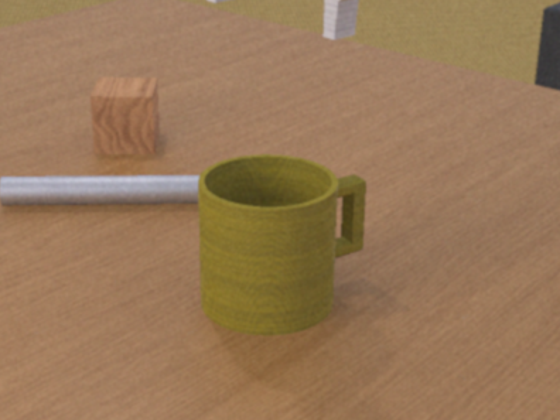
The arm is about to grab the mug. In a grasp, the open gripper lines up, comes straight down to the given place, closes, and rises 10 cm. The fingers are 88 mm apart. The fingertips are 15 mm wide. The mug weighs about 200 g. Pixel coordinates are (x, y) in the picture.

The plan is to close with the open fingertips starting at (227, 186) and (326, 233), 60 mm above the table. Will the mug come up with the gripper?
Yes.
